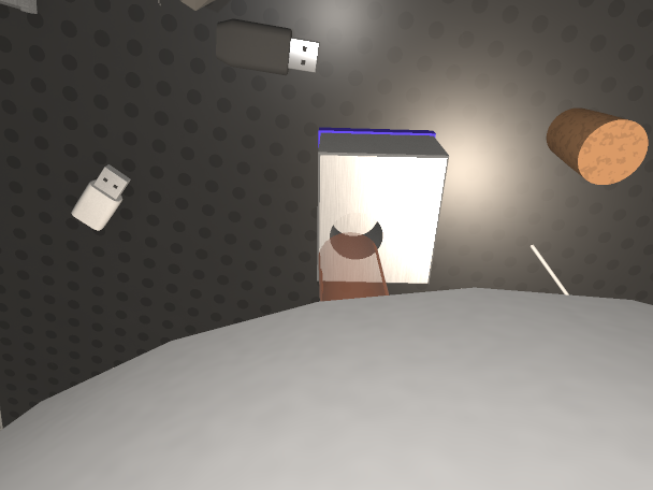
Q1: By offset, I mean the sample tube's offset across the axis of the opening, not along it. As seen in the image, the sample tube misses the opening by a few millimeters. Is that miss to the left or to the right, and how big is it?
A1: To the left, 4 mm

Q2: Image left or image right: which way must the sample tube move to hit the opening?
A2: Image right

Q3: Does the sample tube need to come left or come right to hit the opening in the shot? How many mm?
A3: Right, 4 mm

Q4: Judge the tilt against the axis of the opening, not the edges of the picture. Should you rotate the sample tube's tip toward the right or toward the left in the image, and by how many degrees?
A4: Toward the right, 3°

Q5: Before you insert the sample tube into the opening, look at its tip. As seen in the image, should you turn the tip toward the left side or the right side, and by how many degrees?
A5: The right side, 3 degrees

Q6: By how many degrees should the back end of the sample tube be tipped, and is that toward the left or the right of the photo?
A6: 3°, toward the left.

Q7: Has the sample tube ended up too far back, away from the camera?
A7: No

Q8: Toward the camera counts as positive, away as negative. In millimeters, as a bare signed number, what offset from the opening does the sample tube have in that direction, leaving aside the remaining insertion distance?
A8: 6

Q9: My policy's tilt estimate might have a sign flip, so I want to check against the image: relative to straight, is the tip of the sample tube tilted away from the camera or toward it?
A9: The tip is tilted toward the camera.

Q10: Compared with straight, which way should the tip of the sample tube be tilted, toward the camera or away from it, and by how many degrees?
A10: Away from the camera, 5°
